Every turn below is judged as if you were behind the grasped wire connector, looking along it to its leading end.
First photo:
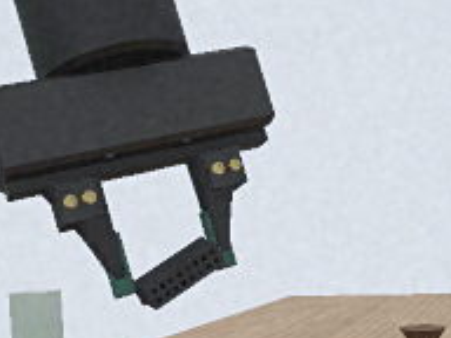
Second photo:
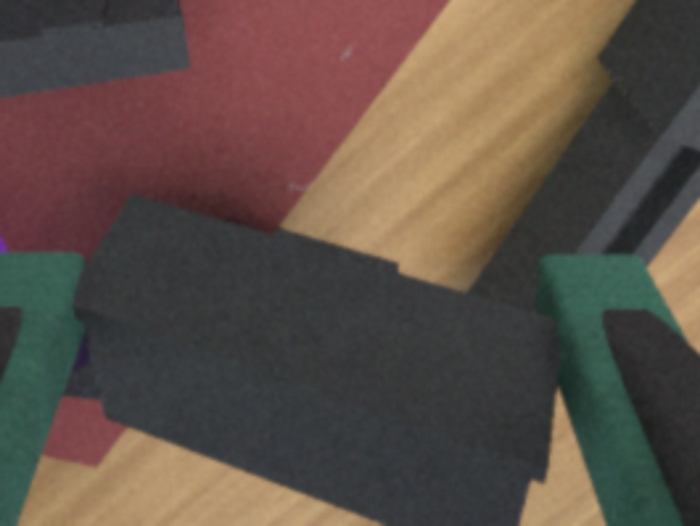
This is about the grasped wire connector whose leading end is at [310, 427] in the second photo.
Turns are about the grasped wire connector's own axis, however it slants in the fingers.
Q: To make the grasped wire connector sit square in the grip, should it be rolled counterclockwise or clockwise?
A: counterclockwise
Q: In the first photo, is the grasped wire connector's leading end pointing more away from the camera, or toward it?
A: toward
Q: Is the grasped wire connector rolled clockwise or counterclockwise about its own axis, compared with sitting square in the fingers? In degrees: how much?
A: clockwise, 19 degrees
